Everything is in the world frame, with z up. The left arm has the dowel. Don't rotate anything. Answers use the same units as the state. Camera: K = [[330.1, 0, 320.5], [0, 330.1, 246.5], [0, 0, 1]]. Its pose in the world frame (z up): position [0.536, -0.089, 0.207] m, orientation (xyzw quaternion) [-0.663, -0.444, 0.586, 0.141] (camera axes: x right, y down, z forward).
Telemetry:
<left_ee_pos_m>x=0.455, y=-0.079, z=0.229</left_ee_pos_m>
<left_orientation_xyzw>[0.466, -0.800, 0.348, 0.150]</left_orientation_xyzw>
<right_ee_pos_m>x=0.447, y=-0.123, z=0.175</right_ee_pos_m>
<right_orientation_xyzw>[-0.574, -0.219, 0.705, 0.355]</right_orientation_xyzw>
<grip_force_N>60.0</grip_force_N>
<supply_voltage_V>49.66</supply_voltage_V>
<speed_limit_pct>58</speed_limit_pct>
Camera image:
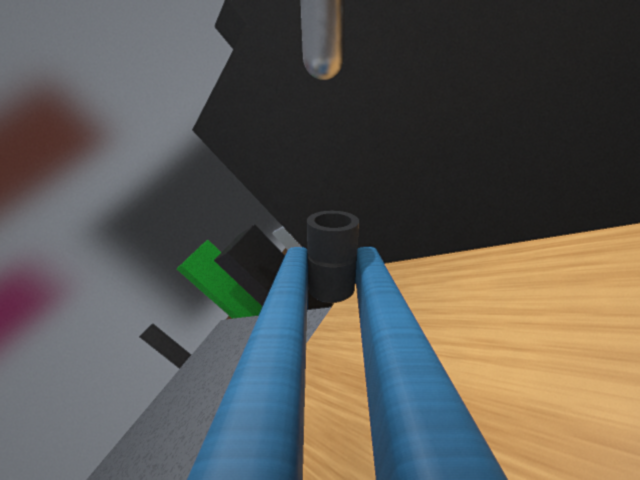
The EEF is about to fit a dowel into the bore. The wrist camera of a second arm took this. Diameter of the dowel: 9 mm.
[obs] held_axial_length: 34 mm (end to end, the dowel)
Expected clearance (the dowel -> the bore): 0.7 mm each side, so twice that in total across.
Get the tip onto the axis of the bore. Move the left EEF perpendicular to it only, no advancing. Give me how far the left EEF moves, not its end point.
x=-0.002, y=0.002, z=-0.002
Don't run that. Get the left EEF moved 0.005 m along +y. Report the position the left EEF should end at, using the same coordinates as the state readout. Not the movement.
x=0.455, y=-0.074, z=0.229
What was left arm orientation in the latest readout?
[0.466, -0.800, 0.348, 0.150]
